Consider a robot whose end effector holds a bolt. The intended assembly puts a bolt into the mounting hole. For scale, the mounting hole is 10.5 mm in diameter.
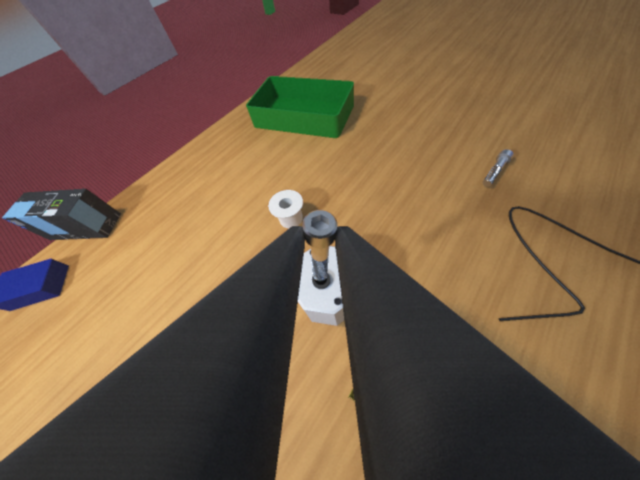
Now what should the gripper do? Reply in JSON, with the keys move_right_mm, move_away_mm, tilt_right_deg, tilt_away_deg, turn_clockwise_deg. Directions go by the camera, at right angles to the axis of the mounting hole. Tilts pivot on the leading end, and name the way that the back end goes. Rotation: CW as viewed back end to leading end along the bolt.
{"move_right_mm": -0.4, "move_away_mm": 10.6, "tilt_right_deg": -6, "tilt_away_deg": 1, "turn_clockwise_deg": 0}
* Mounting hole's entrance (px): [321, 279]
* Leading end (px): [319, 273]
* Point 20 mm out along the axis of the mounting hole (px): [318, 269]
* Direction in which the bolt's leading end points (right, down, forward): [0.00, 0.51, 0.86]
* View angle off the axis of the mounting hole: 22°
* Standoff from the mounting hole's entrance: 36.1 mm
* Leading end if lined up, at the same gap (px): [315, 259]
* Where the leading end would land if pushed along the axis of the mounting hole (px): [325, 291]
